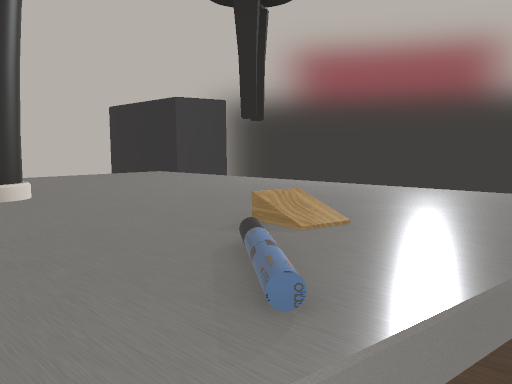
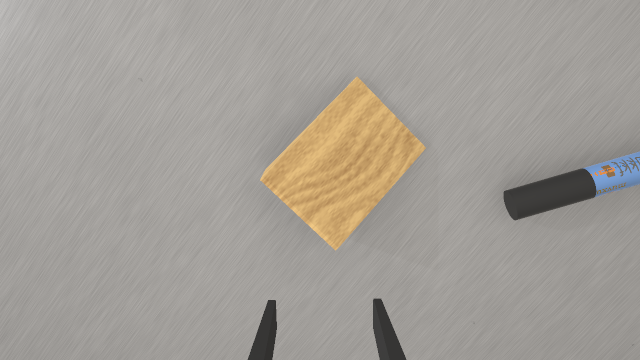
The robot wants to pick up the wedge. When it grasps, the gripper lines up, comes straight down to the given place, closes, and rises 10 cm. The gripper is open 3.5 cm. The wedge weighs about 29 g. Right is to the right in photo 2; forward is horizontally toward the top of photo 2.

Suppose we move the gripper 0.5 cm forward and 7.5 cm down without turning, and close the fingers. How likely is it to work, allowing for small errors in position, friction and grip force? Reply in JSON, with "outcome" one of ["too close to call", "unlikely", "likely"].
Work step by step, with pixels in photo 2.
Open fingertips: (288, 230) and (356, 229)
Their height above the table: 1.1 cm
Way in: a finger hits the wedge at (358, 224).
Answer: {"outcome": "unlikely"}
